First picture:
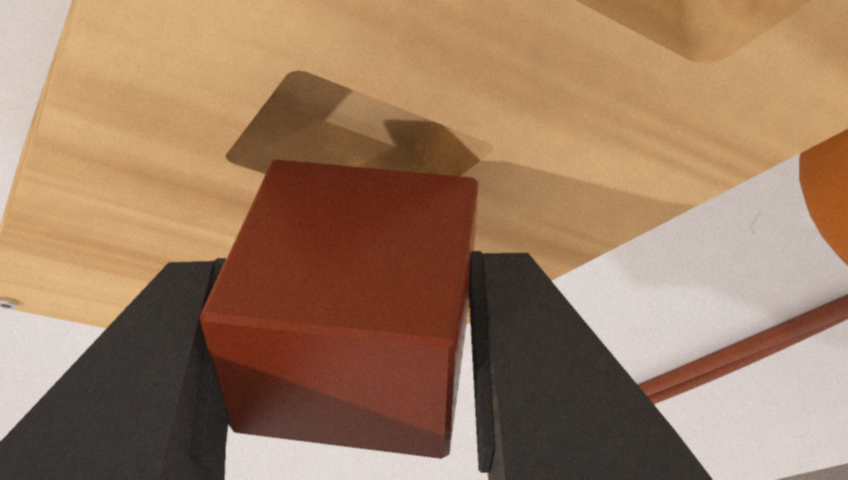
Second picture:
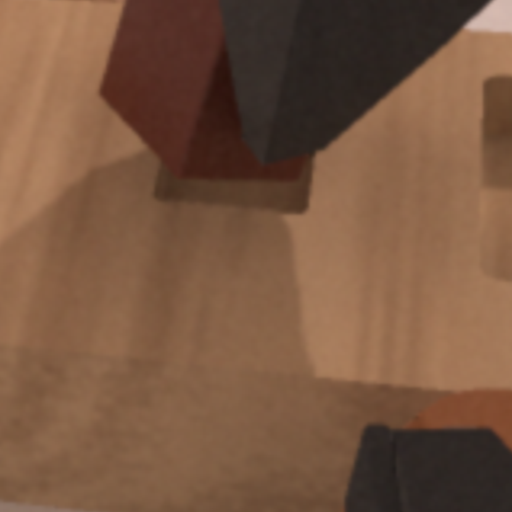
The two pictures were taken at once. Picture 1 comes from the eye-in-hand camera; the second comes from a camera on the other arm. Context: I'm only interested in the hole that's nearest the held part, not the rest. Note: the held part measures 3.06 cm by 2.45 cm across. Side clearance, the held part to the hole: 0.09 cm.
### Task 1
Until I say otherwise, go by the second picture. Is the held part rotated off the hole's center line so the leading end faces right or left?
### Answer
left
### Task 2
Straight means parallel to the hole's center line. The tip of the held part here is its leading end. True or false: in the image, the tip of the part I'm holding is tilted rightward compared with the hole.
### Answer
False
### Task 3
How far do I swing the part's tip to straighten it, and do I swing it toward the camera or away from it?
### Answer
16°, away from the camera
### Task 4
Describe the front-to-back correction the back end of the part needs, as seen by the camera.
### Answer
Leaning toward the camera
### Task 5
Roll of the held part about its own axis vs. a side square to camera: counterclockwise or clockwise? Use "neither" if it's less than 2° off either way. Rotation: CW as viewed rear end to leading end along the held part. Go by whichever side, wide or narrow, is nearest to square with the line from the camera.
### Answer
counterclockwise
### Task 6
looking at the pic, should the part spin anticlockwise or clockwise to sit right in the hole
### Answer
clockwise
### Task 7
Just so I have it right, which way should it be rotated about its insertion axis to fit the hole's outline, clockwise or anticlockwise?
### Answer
Clockwise
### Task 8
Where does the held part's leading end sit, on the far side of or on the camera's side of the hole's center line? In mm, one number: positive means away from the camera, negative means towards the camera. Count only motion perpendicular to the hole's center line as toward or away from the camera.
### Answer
-6.8
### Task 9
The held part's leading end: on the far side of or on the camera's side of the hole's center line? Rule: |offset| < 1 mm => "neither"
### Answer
camera's side
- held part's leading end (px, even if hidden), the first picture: (376, 228)
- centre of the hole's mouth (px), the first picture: (357, 153)
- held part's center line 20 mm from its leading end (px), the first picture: (350, 324)
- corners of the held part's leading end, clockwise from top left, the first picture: (276, 160), (473, 178), (466, 289), (292, 271)
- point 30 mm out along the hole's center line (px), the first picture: (344, 346)
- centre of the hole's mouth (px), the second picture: (239, 148)
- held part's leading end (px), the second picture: (196, 138)
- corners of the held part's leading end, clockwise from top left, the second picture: (100, 97), (212, 102), (294, 182), (177, 179)
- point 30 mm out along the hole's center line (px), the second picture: (247, 3)
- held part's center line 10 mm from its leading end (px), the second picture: (213, 85)
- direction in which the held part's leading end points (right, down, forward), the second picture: [-0.25, 0.81, 0.53]
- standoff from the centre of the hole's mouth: 7.3 mm
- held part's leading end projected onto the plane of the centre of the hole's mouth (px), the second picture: (194, 172)
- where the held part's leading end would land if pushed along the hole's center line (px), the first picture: (378, 187)
